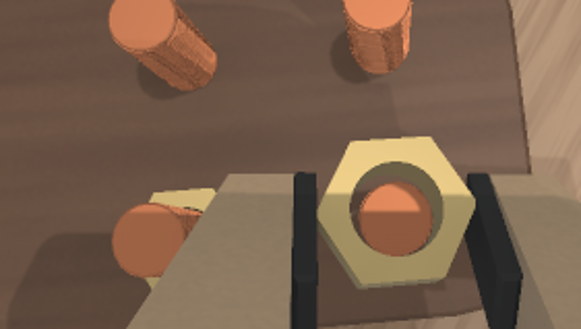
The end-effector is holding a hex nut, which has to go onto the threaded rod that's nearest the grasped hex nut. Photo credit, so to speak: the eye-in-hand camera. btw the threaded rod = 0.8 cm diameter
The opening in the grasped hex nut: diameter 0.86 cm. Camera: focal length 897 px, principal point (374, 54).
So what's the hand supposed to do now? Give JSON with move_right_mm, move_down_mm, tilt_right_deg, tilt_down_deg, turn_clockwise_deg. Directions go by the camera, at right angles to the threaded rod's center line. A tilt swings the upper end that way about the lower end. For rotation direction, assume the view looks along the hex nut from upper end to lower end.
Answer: {"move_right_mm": 0.6, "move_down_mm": -0.3, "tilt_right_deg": -6, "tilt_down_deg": 5, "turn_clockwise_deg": 0}
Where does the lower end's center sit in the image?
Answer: (389, 218)
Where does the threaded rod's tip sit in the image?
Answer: (395, 218)
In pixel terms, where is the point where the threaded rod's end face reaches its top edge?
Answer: (395, 181)
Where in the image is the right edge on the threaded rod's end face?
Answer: (432, 218)
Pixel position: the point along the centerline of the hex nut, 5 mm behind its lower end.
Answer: (394, 211)
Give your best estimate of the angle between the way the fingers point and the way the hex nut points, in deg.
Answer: 42 degrees
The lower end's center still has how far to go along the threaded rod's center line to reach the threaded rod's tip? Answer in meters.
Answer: Can't tell exactly from nearly end-on: roughly 0.000 to 0.009 m. A side view would help.
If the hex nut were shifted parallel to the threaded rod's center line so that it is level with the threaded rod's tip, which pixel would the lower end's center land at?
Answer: (389, 221)
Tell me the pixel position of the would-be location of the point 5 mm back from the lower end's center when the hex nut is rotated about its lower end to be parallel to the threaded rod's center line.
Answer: (389, 216)
